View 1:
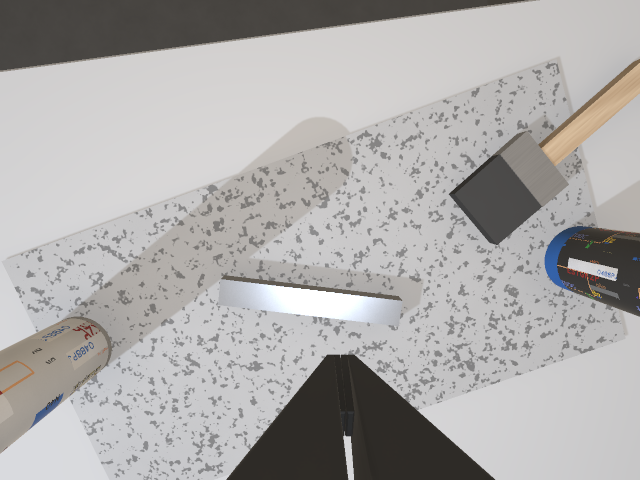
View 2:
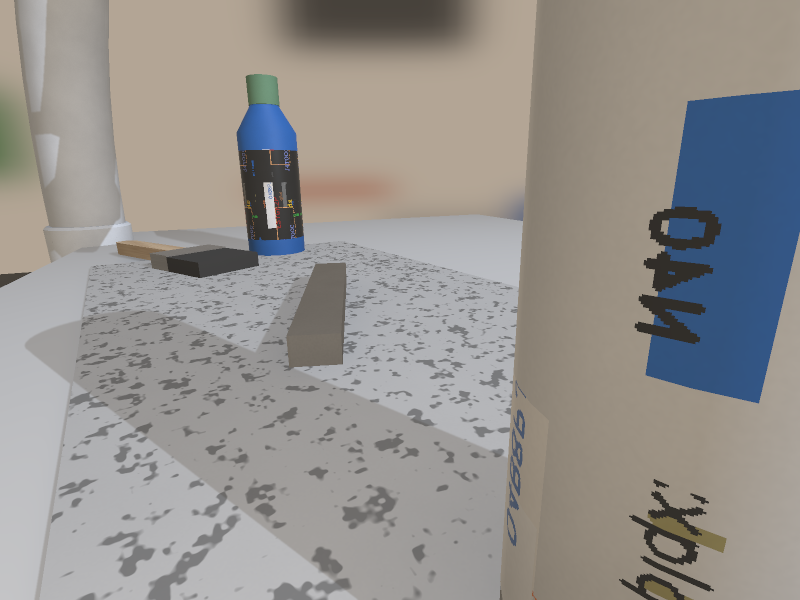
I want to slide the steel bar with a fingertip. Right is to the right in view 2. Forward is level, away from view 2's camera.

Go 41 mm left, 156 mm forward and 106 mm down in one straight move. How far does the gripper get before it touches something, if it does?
About 172 mm
